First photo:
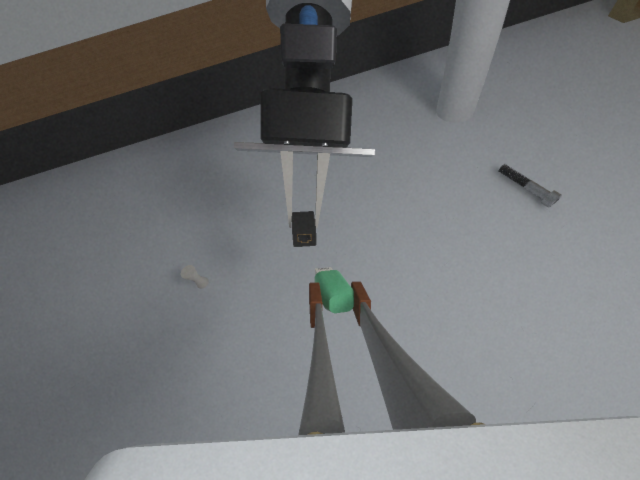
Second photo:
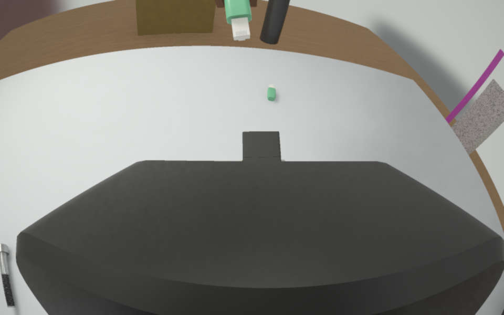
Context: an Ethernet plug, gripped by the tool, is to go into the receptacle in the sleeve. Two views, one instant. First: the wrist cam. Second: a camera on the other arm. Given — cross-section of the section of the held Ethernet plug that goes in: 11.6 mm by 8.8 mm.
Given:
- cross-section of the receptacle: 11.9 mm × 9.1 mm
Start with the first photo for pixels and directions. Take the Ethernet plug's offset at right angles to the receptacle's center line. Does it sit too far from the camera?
No.
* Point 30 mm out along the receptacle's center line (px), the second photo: (258, 97)
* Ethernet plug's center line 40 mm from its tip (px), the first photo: (337, 296)

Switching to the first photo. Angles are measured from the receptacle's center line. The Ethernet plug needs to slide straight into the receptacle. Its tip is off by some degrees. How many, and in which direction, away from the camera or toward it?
23 degrees, away from the camera.

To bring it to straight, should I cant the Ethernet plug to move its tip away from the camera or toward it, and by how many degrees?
Tip toward the camera, 23°
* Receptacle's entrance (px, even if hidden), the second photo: (259, 137)
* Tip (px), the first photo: (323, 272)
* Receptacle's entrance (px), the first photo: (304, 237)
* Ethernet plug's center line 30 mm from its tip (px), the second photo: (237, 3)
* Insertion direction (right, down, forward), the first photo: [-0.09, -0.62, 0.78]

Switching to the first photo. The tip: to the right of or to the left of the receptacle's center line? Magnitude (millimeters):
Right, 12.2 mm

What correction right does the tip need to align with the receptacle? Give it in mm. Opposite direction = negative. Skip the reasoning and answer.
-12.2

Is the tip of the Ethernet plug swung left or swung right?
It's swung left.

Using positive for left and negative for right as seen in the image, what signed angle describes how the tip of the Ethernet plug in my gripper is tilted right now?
8°
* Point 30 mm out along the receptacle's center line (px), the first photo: (306, 258)
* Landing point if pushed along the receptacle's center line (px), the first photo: (315, 218)
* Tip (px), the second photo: (241, 37)
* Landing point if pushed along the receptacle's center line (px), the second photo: (242, 124)

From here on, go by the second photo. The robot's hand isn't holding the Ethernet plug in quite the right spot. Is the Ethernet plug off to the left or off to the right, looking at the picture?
It's off to the left.
